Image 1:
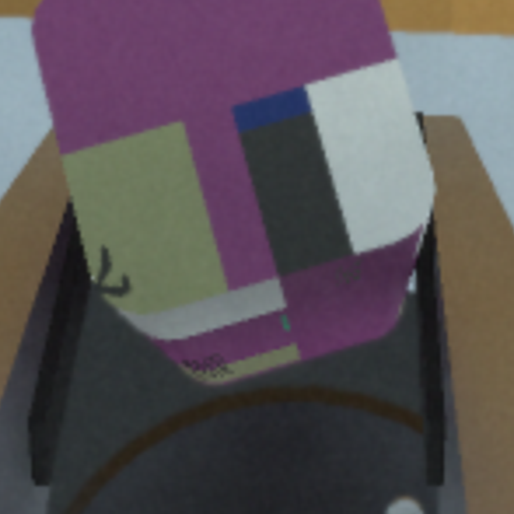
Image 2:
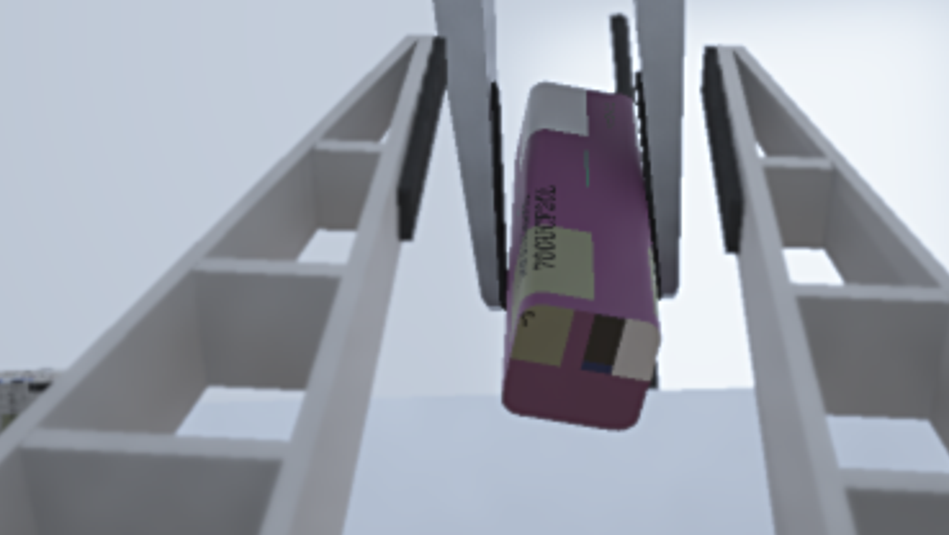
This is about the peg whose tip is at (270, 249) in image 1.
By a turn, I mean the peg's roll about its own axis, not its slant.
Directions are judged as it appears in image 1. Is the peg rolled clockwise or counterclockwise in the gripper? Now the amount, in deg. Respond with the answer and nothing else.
16° counterclockwise
